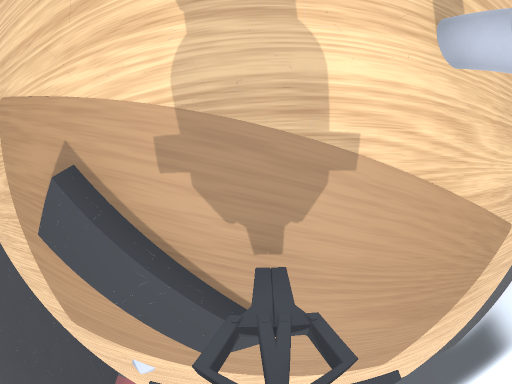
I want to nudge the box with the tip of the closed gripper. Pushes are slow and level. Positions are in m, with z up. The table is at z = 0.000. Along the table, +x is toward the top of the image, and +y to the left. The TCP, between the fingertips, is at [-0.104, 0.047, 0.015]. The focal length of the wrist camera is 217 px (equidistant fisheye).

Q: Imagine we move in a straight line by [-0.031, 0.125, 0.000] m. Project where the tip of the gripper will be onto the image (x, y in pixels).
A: [122, 286]

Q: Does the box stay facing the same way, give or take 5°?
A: No.
